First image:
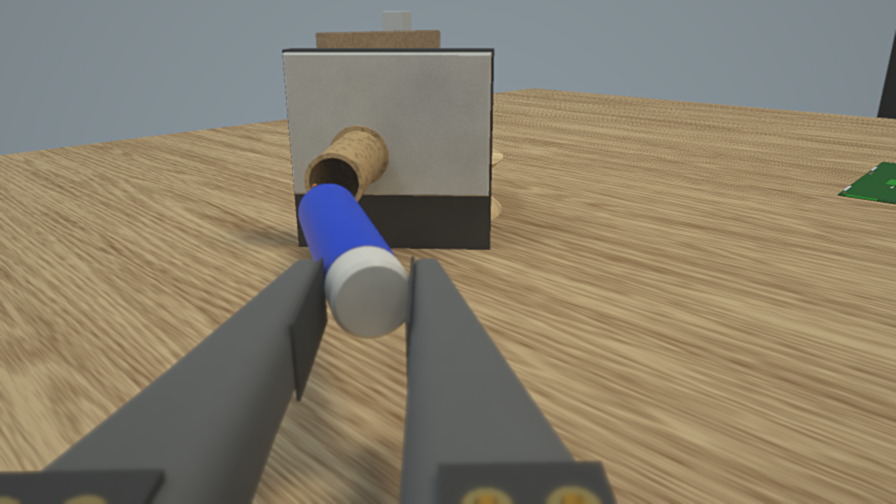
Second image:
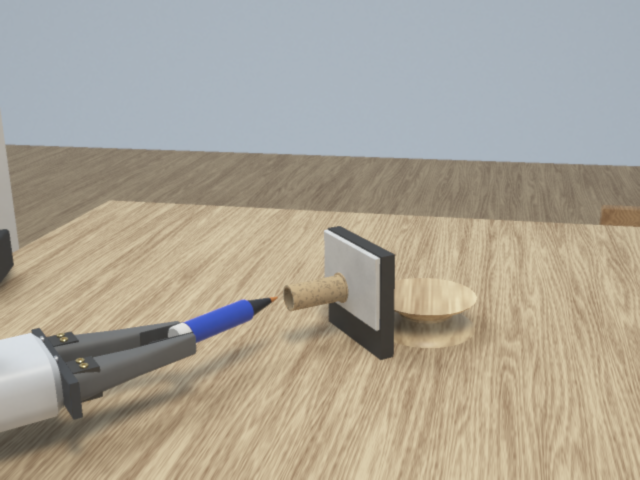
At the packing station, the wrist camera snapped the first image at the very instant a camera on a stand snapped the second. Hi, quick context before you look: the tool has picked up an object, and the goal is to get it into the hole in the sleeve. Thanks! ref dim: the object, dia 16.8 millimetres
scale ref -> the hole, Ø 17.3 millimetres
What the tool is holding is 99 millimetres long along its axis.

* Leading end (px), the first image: [315, 186]
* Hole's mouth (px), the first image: [333, 182]
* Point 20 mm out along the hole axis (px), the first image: [319, 198]
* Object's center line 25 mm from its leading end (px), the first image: [324, 205]
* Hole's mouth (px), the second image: [288, 298]
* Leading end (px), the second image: [277, 297]
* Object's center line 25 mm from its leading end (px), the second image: [253, 307]
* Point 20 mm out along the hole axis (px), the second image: [264, 303]
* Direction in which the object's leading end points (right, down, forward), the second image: [0.66, -0.23, 0.71]
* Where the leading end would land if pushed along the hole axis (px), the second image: [286, 295]
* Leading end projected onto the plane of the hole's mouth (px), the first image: [320, 181]
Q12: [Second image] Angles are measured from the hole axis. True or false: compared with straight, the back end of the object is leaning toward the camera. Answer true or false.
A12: true
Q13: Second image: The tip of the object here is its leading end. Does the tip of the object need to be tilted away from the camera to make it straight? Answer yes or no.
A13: no
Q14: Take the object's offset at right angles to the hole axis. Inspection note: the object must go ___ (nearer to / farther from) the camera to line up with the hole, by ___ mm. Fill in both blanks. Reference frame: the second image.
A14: Nearer to, 4 mm
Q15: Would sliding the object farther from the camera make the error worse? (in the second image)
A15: Yes
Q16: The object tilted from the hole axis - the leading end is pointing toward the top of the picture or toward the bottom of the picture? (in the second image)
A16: Up
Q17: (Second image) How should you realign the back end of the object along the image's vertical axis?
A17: Tilt it up
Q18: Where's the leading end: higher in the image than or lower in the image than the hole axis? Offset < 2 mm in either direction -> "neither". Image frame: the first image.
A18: neither
